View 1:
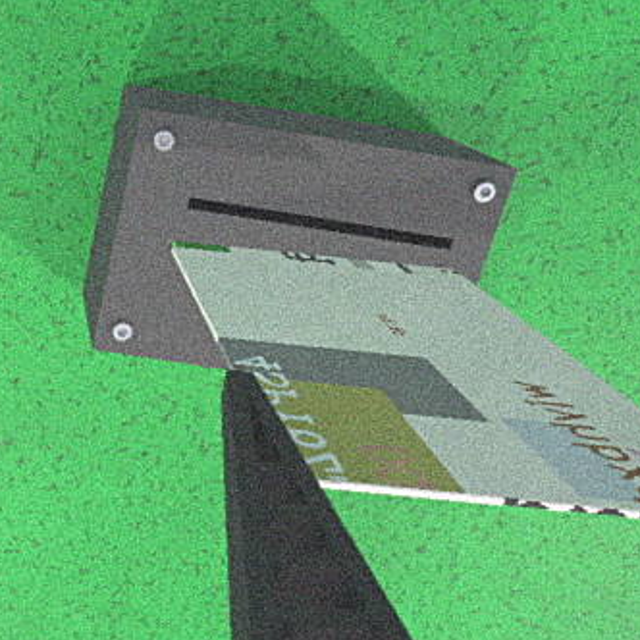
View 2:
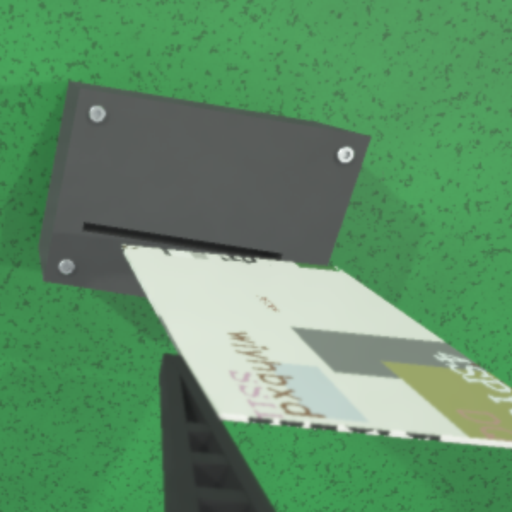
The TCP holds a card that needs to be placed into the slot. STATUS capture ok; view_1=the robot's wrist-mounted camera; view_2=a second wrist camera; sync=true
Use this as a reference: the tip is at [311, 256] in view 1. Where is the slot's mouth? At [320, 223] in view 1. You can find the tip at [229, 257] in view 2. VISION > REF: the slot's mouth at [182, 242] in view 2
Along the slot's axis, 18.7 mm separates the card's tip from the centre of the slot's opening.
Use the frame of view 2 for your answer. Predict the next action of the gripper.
Turn the card 3 degrees clockwise, as seen from its rear end. Move the card 7.1 mm left and 1.2 mm down in the image. Then push it straight in.
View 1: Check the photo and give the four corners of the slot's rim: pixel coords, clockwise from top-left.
[189, 196], [454, 238], [450, 250], [186, 208]
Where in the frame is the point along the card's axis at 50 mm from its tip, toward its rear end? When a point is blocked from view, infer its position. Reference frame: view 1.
[413, 365]
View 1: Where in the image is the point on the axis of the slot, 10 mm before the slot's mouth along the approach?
[335, 237]
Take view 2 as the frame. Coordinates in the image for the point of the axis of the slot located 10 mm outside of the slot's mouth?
[191, 252]
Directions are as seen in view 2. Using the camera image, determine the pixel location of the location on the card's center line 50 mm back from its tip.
[307, 334]
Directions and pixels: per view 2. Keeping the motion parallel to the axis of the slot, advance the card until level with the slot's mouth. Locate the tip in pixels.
[209, 237]
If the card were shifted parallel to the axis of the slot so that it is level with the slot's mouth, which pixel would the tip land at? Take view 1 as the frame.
[285, 229]
